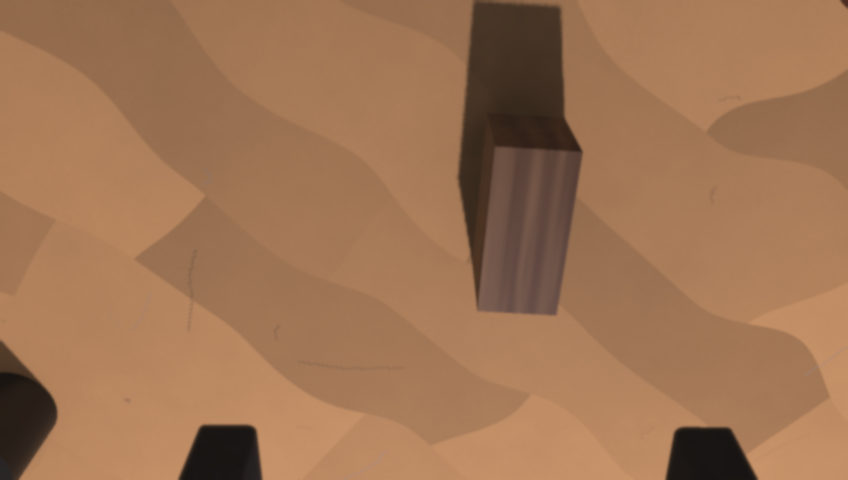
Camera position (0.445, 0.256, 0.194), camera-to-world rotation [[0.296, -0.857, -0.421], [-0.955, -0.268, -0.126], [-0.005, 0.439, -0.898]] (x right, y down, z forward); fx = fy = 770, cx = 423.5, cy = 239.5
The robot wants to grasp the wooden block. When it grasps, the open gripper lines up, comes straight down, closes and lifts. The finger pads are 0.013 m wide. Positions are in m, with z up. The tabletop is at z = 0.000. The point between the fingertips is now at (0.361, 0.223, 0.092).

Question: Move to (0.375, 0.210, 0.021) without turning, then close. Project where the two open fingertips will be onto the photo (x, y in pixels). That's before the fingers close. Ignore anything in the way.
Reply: (381, 223) and (658, 224)

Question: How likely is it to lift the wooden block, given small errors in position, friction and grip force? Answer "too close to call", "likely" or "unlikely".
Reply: likely

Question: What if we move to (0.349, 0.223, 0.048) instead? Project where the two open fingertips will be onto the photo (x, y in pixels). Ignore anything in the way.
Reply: (288, 356) and (589, 357)

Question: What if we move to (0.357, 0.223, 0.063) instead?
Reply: (287, 364) and (621, 365)
